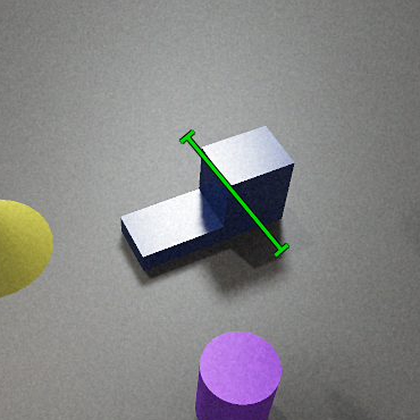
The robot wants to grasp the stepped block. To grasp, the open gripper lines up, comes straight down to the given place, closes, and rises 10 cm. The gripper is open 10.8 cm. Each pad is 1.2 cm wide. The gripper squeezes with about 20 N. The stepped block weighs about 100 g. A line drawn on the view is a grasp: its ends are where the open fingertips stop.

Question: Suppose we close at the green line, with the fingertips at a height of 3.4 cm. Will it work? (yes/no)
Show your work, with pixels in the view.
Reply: Open fingertips: [187, 136] and [281, 250]
Way in: clear.
The fingers overlap it by 2.0 cm from their tips.
Width at the pads: 3.5 cm
Once gripped, the pads press on it head-on.
Weight: about 100 g
Center of mass: [224, 195], 0.1 cm horizontally from the middle of where it's gripped
The pads can hold that.
Answer: yes
